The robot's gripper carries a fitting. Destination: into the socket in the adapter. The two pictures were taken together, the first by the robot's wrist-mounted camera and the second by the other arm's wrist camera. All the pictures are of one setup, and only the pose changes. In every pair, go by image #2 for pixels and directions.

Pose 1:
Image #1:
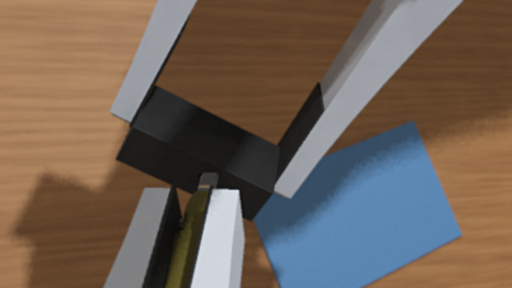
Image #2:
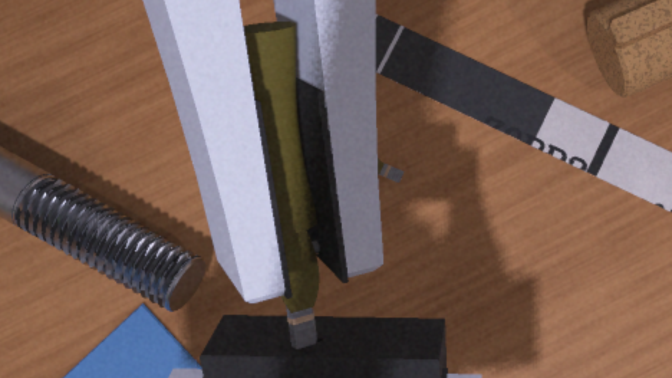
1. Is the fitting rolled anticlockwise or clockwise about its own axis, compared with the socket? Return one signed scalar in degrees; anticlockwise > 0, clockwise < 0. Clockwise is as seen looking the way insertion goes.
31

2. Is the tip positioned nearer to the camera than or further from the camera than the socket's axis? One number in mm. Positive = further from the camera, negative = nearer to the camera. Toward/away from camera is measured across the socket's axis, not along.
-2.0

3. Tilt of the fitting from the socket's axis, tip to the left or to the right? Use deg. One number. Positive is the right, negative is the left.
0

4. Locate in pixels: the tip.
(305, 345)

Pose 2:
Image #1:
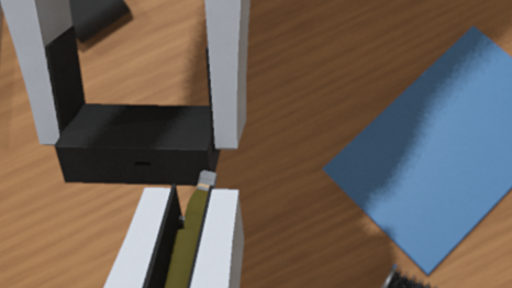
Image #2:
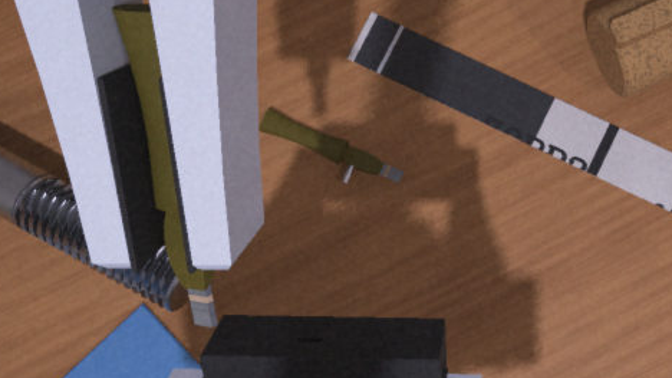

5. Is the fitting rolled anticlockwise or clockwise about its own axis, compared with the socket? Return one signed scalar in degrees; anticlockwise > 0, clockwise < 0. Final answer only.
-15

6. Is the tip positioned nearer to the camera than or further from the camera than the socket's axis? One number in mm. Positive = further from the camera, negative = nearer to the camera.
6.5

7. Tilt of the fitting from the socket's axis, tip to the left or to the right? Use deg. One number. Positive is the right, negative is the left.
0

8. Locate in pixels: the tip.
(205, 324)

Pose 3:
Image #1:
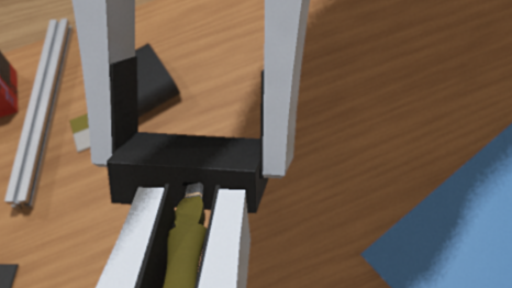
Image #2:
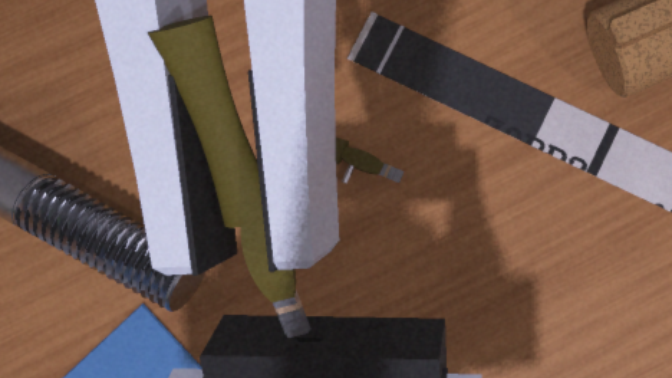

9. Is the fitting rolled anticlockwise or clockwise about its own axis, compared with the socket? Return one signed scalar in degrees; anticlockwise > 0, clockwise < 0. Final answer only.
10

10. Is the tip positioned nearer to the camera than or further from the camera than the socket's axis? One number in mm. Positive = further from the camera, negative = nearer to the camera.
-0.2

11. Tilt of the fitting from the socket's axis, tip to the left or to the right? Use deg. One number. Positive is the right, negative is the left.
11

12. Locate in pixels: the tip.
(298, 334)

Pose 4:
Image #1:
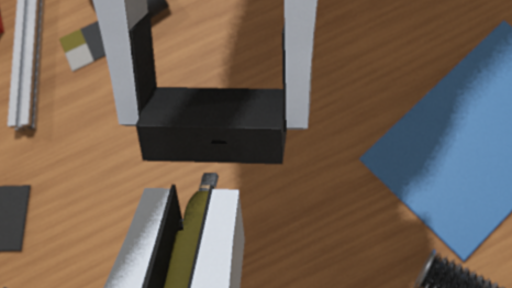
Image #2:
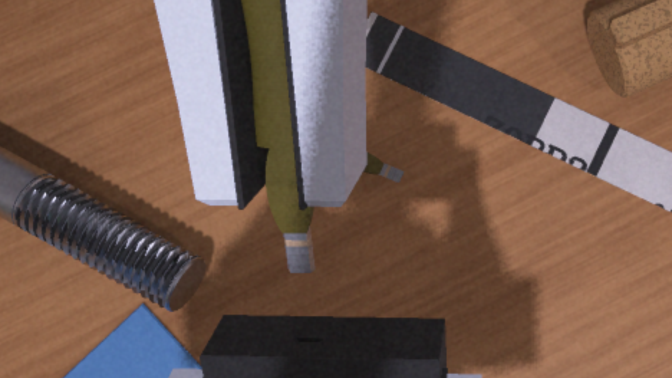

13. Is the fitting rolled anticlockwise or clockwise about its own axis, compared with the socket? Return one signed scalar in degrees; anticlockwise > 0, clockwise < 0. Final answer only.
0

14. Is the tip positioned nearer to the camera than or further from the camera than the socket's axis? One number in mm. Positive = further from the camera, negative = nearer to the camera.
0.0

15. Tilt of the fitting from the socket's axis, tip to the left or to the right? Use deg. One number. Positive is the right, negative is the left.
0

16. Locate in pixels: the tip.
(301, 271)
